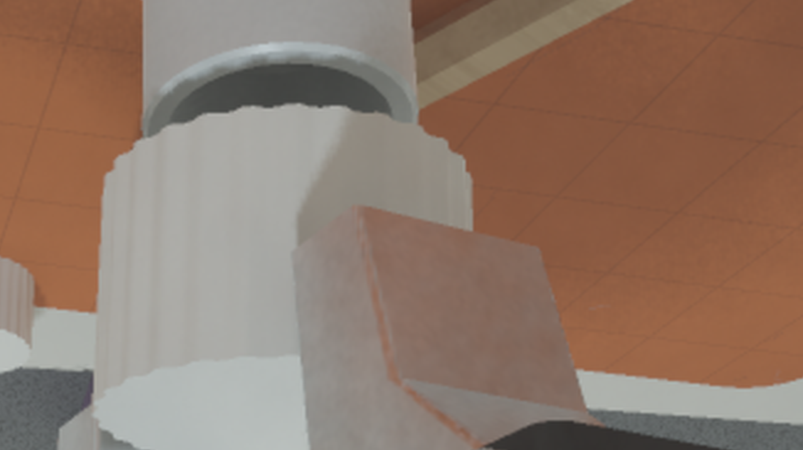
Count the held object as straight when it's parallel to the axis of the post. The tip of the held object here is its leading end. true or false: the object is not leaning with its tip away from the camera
true

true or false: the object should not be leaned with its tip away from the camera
false

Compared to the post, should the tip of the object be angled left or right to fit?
Left.

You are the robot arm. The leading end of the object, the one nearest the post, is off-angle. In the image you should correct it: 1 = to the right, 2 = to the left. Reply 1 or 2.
2
